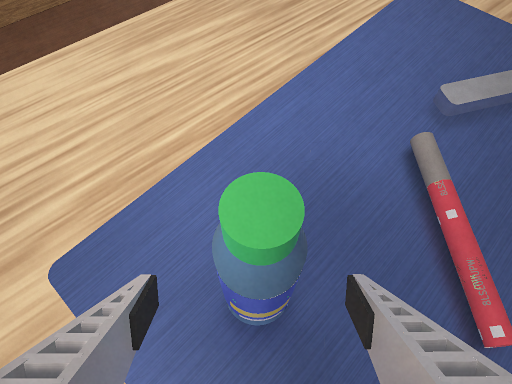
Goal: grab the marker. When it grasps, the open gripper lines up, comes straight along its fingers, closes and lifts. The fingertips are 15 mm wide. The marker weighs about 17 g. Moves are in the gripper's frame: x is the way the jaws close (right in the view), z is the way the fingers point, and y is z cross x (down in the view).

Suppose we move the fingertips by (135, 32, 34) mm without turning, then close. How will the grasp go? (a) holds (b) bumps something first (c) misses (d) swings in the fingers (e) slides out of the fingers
a

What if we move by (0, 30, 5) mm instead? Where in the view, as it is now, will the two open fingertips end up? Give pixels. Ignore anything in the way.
(165, 341) and (338, 340)

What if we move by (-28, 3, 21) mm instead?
(112, 273) and (277, 273)
